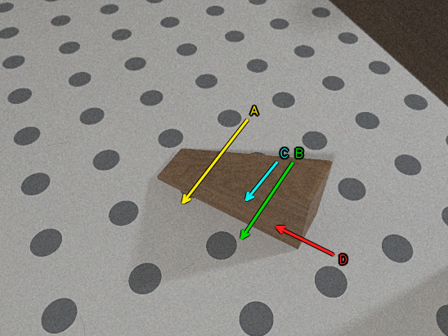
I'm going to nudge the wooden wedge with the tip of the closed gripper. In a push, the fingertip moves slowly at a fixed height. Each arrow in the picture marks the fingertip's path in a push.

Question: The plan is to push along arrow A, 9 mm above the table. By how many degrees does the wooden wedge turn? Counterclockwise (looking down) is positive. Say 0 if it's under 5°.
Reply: 42
